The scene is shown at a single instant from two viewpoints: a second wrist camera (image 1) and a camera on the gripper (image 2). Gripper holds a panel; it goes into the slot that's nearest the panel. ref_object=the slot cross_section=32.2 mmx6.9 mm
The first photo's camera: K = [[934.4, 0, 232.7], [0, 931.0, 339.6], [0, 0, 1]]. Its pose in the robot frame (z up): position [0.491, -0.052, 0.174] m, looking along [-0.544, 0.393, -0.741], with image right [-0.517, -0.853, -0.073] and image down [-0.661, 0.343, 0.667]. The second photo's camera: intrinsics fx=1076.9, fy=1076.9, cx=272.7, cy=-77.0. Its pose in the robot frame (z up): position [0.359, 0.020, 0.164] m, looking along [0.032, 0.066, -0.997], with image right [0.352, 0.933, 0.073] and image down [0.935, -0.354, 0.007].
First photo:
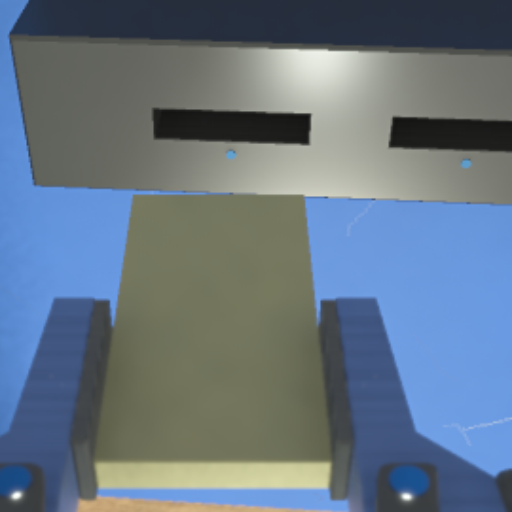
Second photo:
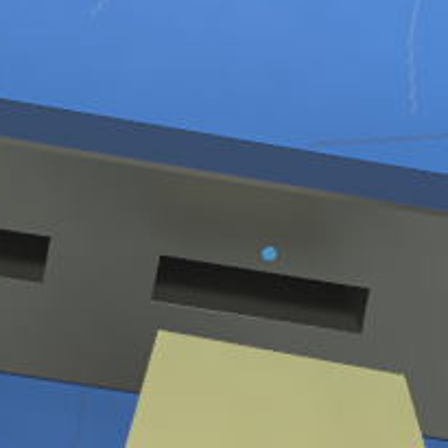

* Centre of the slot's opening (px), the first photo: [231, 126]
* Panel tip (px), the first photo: [218, 207]
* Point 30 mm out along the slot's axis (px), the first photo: [218, 208]
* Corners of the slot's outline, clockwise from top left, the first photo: [152, 108], [310, 114], [308, 144], [154, 138]
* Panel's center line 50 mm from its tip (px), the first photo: [214, 401]
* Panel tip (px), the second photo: [277, 374]
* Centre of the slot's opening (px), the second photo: [261, 295]
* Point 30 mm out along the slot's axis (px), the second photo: [276, 380]
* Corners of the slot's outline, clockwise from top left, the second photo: [160, 255], [369, 289], [361, 334], [151, 301]
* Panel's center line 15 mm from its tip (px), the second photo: [277, 431]
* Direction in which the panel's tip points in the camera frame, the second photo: [0.00, 0.00, 1.00]
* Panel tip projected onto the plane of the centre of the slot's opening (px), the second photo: [262, 293]
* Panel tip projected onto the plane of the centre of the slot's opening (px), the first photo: [230, 128]
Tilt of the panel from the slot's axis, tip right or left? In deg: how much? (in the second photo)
Right, 4°
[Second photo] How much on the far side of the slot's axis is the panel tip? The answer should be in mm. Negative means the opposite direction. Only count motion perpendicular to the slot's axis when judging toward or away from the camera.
-0.3
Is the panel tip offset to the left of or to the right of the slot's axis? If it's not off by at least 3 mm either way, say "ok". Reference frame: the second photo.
ok
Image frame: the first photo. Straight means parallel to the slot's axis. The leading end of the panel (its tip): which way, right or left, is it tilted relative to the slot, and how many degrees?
Left, 4°
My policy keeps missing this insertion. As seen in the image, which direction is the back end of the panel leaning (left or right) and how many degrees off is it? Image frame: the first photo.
Right, 4 degrees
